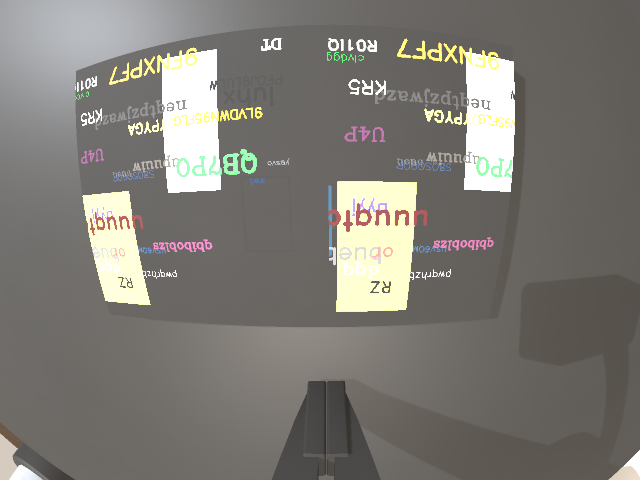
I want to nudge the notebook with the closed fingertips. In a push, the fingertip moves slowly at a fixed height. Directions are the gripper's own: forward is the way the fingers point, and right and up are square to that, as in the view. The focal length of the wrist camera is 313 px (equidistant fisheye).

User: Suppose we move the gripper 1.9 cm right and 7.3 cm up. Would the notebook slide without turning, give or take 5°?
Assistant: No

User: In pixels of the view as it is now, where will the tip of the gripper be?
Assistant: (392, 208)
